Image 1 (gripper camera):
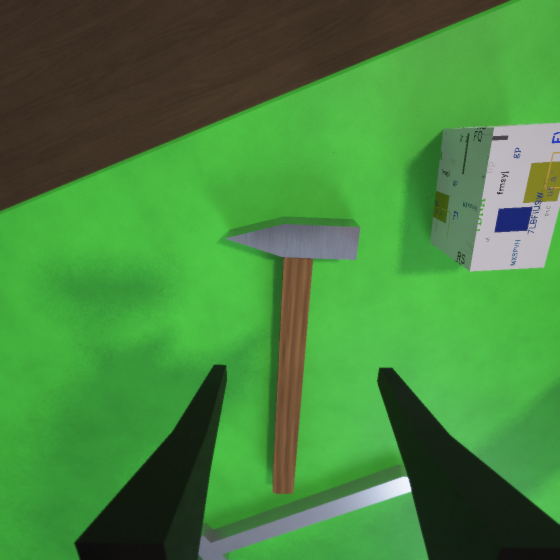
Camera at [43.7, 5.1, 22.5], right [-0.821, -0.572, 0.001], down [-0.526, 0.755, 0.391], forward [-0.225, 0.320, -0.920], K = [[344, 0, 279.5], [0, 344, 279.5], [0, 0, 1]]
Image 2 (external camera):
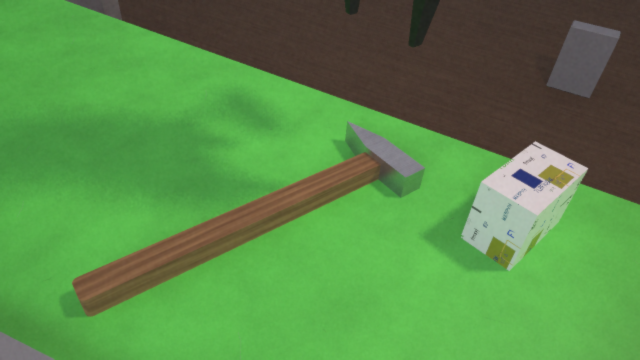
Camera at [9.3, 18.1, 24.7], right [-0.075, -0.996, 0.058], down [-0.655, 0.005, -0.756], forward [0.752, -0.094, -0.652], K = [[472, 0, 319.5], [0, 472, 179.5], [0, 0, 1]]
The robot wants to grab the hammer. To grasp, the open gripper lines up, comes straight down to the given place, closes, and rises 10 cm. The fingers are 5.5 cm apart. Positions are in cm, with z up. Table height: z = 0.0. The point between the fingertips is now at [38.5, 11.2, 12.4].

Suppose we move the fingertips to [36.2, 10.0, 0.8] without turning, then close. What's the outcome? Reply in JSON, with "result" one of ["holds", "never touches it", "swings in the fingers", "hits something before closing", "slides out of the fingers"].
{"result": "hits something before closing"}
